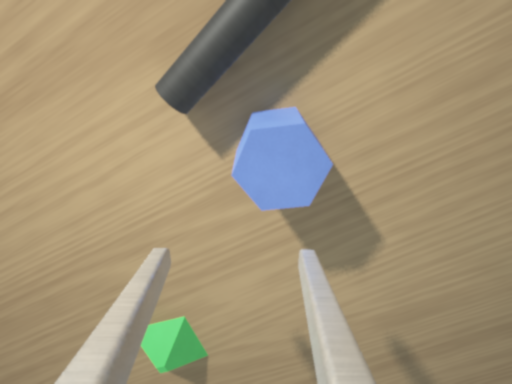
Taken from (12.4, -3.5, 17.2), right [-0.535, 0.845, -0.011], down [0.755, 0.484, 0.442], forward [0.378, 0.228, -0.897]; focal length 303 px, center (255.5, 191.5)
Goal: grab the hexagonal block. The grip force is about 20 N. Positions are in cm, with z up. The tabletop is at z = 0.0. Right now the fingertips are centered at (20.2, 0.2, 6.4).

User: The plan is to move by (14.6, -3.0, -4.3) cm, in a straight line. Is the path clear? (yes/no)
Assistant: yes
